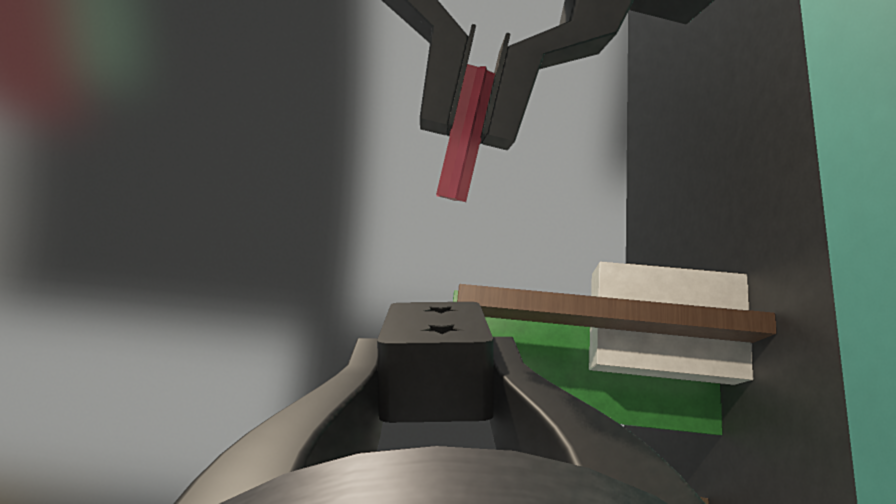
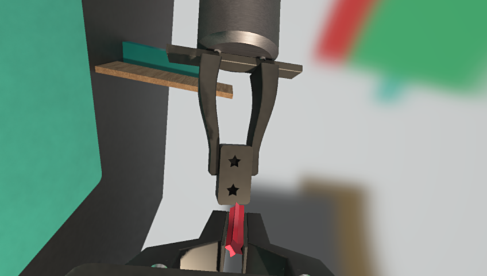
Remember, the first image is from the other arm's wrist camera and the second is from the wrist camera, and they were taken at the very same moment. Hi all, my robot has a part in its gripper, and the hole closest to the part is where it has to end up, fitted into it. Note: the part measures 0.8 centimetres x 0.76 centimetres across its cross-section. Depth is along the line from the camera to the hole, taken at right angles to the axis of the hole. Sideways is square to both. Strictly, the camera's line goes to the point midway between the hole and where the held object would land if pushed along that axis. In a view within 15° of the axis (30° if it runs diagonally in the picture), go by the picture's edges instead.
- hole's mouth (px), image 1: (440, 309)
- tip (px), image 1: (449, 198)
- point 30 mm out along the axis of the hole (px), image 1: (439, 187)
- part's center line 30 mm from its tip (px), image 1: (477, 79)
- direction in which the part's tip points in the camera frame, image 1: [-0.23, 0.97, 0.00]
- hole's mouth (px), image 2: (232, 190)
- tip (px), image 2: (237, 208)
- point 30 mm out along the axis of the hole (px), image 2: (243, 207)
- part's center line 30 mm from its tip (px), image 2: (235, 244)
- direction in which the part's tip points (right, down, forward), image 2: [0.00, -0.13, 0.99]
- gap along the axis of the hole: 27.3 mm
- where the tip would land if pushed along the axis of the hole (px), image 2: (229, 193)
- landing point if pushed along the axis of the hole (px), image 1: (450, 307)
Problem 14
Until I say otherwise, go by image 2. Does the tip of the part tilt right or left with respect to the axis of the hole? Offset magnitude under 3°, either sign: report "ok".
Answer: right
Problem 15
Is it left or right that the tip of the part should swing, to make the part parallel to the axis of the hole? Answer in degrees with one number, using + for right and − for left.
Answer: -15
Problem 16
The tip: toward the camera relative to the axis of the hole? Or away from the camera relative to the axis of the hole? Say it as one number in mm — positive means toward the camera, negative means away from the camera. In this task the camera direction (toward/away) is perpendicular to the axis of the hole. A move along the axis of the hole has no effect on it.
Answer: -0.4
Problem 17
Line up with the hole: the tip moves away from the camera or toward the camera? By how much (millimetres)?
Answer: toward, 0.4 mm
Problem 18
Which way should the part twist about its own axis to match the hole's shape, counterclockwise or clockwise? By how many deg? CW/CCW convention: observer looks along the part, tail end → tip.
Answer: clockwise, 16°
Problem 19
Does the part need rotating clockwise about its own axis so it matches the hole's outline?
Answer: yes
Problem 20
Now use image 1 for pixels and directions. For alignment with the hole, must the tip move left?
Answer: yes
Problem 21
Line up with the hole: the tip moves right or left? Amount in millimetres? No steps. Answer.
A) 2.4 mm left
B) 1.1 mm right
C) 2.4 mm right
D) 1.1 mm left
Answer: A
